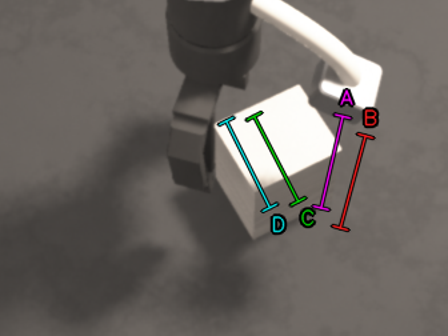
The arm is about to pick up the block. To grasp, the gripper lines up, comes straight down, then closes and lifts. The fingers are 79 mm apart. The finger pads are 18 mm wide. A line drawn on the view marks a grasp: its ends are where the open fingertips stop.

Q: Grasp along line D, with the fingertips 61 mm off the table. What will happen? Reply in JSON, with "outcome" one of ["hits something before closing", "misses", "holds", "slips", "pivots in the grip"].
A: {"outcome": "holds"}
